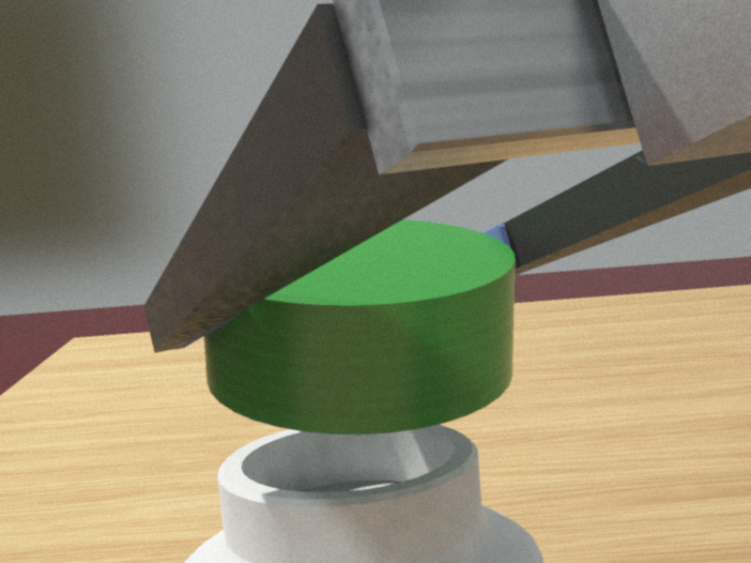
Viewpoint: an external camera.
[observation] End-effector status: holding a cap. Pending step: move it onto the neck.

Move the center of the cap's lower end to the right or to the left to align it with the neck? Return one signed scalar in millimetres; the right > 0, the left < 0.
-4
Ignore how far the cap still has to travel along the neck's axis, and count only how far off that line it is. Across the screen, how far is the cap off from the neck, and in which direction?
4 mm to the right
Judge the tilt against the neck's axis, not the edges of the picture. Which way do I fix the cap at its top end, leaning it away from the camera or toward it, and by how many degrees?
Away from the camera, 8°
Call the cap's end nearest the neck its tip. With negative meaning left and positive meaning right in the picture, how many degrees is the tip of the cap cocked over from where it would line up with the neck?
-3°
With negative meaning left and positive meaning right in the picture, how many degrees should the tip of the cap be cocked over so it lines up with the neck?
3°
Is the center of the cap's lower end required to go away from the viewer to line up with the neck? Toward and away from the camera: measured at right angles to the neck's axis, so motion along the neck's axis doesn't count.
yes
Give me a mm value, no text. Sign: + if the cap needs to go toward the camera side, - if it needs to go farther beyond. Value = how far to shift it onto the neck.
-5
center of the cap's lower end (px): (359,371)
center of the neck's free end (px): (347,454)
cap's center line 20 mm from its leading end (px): (357,266)
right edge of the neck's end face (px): (471,443)
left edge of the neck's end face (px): (223,466)
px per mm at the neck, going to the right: 5.3
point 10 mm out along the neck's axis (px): (343,403)
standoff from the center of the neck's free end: 17 mm
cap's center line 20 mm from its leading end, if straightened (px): (350,264)
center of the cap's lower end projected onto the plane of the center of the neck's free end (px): (367,460)
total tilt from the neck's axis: 9°
